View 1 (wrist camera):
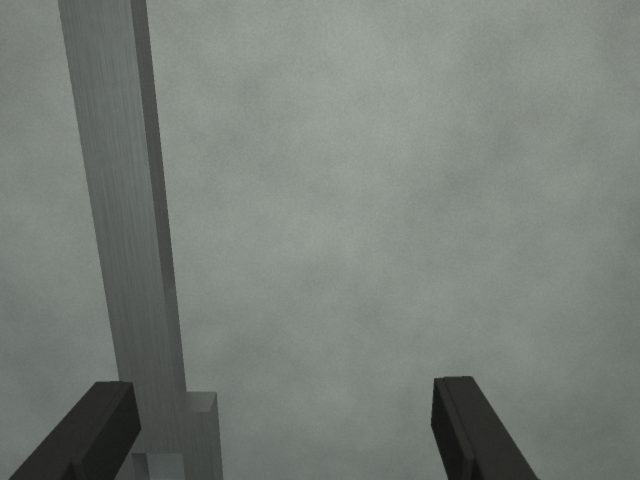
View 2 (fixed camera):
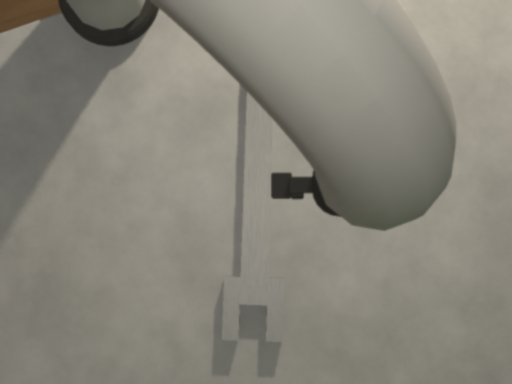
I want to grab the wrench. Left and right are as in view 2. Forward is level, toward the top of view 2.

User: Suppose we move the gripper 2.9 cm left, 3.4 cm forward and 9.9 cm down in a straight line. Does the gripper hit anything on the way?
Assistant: Yes.
